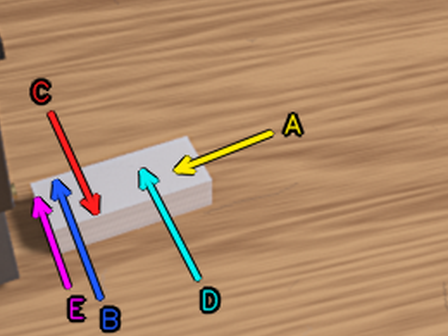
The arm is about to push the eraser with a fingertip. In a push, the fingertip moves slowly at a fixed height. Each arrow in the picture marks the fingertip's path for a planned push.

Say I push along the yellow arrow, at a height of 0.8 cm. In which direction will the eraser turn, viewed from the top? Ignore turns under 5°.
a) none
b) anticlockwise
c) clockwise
a

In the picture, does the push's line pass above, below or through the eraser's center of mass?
Through it

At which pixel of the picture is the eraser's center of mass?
(122, 194)

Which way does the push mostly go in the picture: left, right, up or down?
left

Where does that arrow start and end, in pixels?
From (270, 133) to (177, 170)
